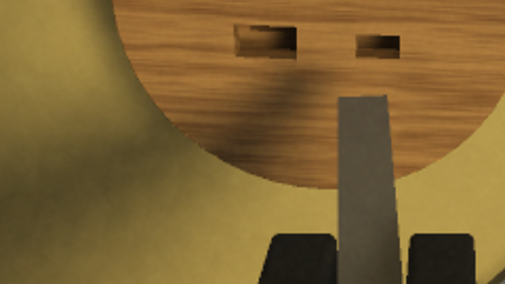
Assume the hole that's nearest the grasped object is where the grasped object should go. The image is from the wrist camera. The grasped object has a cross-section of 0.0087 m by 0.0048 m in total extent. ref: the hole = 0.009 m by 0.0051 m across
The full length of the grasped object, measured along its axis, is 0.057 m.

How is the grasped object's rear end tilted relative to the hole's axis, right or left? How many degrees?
7° right
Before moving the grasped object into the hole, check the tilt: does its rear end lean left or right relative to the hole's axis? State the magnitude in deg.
7° right
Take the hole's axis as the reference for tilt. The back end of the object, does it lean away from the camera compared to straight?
Yes
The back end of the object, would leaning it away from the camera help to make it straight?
No
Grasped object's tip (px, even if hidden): (362, 106)
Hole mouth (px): (377, 46)
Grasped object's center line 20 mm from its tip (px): (365, 171)
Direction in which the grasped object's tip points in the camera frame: [-0.10, -0.52, 0.85]
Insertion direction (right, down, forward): [0.00, -0.44, 0.90]
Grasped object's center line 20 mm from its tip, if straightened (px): (352, 160)
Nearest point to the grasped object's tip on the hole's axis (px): (366, 106)
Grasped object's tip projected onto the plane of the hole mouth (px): (374, 46)
